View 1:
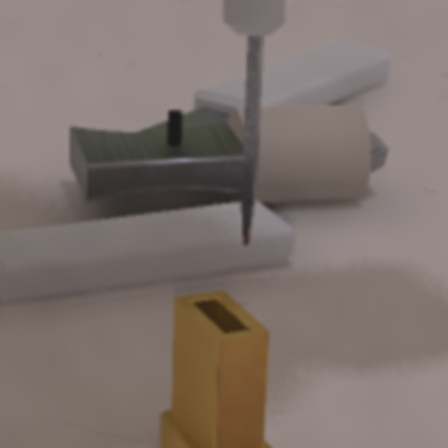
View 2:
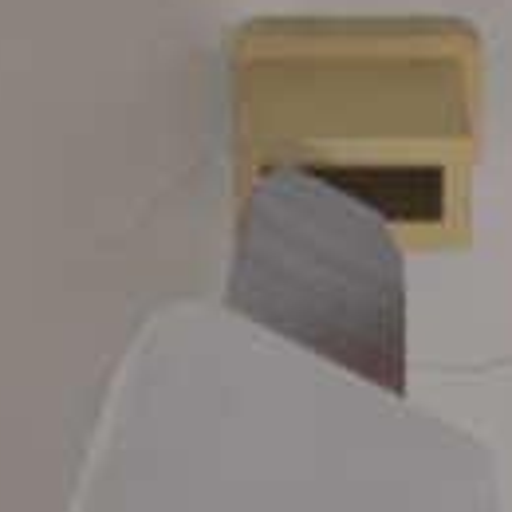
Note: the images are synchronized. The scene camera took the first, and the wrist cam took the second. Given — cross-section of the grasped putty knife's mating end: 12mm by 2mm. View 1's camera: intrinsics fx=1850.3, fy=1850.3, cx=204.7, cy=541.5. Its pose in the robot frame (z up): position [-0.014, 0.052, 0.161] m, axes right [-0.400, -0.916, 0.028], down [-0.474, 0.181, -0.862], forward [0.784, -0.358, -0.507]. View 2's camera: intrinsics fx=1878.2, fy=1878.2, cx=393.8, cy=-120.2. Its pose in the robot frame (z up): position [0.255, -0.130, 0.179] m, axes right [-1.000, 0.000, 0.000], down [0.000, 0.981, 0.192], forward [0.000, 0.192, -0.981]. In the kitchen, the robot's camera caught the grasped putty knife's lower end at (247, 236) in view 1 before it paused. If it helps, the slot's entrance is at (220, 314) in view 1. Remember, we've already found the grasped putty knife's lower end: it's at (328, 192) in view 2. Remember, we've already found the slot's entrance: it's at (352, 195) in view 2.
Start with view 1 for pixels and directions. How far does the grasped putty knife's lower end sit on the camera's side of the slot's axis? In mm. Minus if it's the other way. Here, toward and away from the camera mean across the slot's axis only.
-3.6

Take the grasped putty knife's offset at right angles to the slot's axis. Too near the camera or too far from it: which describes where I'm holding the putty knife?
Too far from it.

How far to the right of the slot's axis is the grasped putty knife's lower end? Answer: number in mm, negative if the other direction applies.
4.1

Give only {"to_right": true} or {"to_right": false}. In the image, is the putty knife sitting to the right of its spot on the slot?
{"to_right": true}

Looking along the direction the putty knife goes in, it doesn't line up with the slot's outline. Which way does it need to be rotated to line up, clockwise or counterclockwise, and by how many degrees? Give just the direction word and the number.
counterclockwise 29

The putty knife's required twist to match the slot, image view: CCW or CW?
CCW
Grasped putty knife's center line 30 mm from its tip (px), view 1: (254, 64)
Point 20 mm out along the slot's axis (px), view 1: (224, 205)
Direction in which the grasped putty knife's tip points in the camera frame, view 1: [-0.03, 0.86, 0.51]
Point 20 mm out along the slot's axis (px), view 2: (346, 293)
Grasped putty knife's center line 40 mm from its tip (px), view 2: (303, 451)
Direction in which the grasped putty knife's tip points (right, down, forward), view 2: [0.00, -0.19, 0.98]
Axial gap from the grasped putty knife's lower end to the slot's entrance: 13.3 mm
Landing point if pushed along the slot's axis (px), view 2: (333, 135)
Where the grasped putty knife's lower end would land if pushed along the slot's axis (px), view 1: (244, 307)
